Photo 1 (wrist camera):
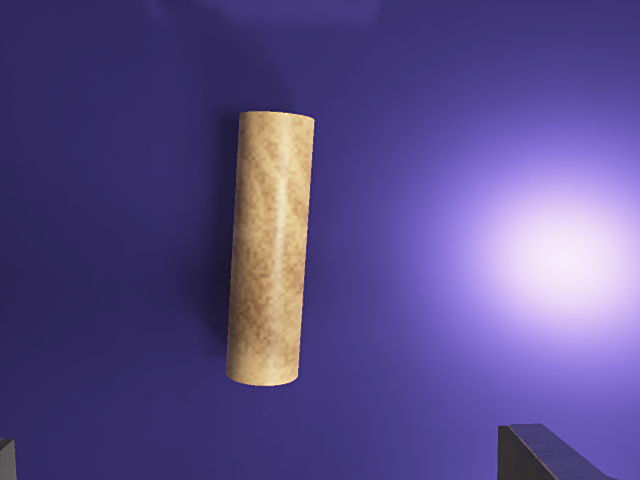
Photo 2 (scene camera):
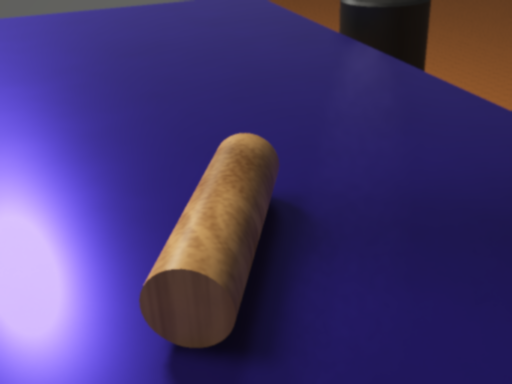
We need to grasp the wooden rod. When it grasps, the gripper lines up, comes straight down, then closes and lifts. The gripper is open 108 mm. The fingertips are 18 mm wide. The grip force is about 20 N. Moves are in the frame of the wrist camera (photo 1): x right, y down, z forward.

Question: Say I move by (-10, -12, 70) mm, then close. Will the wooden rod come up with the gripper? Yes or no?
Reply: No

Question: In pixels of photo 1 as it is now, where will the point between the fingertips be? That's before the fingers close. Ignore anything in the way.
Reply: (255, 353)
